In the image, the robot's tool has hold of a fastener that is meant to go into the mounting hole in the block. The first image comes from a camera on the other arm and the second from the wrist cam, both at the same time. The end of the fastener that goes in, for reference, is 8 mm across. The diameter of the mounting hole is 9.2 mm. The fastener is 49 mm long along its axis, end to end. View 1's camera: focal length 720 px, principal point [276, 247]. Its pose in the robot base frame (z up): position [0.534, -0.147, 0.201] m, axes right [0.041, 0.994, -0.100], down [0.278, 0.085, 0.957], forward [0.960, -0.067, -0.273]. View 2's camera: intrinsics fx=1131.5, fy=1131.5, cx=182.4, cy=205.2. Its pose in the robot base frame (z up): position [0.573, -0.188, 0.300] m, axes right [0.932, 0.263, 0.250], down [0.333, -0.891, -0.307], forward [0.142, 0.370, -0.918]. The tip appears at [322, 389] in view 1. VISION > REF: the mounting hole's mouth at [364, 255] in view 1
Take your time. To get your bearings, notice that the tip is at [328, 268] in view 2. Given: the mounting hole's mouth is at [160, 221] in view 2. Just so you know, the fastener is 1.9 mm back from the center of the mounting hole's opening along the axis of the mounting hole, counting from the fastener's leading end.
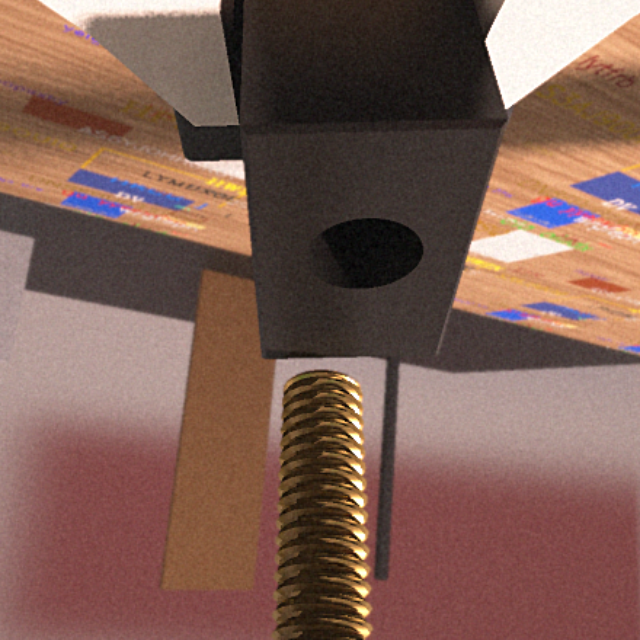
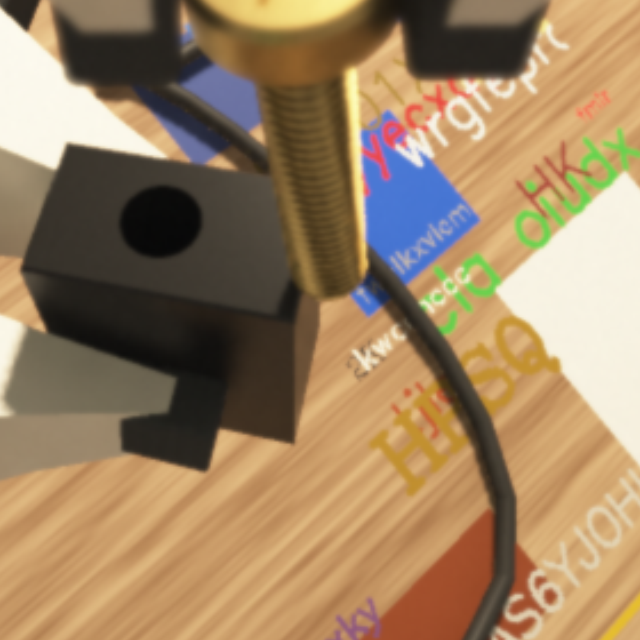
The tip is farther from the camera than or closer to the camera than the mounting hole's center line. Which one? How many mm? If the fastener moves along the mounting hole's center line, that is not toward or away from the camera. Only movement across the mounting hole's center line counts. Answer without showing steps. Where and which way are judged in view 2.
8.4 mm closer
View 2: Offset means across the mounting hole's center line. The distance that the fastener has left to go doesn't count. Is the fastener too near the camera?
Yes
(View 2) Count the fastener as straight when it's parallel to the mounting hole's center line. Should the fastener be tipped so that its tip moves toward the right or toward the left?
Its tip should move toward the left.
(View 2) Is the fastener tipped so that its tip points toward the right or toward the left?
Its tip points toward the right.
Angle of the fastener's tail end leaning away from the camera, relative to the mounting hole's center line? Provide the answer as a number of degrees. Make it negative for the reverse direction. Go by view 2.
-1
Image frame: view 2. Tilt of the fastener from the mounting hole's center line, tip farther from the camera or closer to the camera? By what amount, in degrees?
1° farther
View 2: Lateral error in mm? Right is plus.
17.3 mm
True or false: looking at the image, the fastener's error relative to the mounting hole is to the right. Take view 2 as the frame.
True
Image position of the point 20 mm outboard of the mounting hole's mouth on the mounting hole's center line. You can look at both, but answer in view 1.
[390, 513]
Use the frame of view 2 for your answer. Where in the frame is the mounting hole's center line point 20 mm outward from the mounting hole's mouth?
[139, 115]
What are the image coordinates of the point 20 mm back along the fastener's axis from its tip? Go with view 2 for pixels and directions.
[315, 170]
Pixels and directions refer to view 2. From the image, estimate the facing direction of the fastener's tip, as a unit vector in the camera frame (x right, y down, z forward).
[0.17, 0.48, 0.86]
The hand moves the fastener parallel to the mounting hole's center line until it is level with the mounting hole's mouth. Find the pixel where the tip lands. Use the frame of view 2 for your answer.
[327, 277]
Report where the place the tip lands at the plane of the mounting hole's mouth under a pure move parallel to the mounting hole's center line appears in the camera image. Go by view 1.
[321, 371]
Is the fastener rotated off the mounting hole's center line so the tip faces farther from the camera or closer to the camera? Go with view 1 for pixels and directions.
Farther
